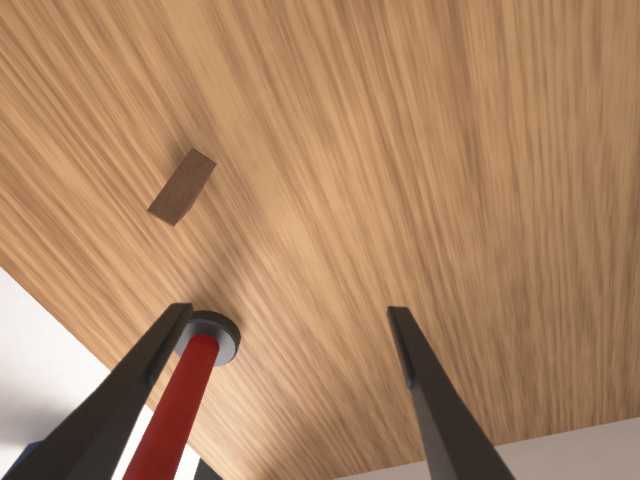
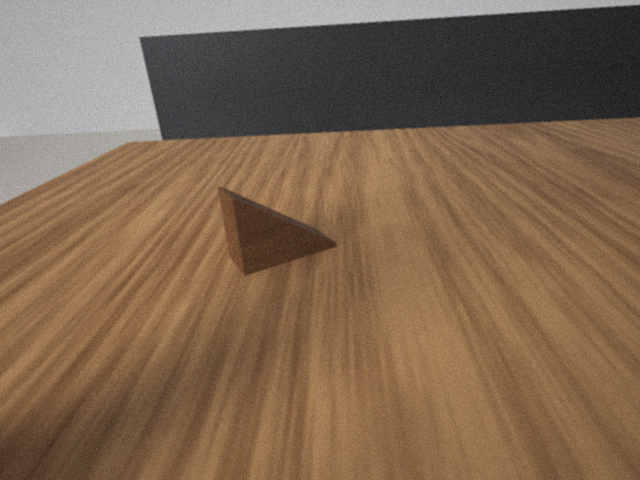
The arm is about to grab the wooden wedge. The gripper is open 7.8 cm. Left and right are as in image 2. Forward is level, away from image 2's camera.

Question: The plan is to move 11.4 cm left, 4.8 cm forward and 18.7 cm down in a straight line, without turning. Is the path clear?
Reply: Yes.
